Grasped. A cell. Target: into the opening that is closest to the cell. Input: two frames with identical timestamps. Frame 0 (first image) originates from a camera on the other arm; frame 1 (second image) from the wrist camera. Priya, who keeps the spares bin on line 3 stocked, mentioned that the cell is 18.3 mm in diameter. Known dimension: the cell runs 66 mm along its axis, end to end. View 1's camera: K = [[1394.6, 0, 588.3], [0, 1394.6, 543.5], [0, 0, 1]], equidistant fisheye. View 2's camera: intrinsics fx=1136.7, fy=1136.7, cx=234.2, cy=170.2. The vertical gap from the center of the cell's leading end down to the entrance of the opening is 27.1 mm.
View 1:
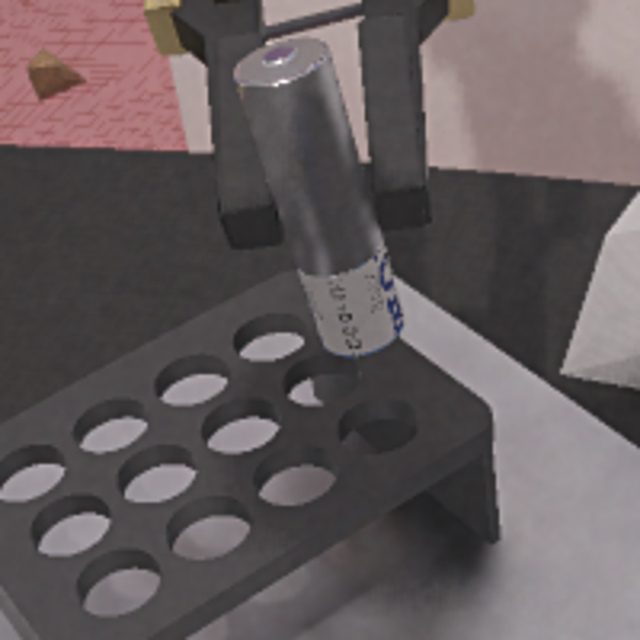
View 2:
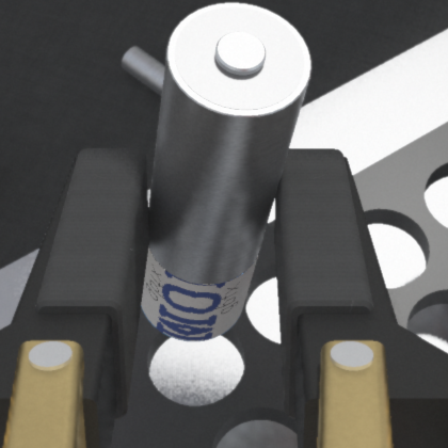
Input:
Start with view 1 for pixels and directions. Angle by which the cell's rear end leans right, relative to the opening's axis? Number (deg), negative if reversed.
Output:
-7

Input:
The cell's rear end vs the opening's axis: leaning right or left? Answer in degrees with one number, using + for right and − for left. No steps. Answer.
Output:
-7
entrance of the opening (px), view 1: [378, 425]
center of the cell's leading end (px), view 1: [363, 329]
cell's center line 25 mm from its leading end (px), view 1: [333, 233]
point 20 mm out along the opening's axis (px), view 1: [367, 355]
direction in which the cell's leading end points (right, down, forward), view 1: [0.14, 0.67, 0.73]
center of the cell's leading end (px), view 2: [191, 294]
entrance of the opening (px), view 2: [196, 359]
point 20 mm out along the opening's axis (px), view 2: [193, 312]
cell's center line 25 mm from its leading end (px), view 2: [206, 220]
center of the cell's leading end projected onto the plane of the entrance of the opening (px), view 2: [195, 360]
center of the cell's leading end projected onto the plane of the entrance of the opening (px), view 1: [378, 425]
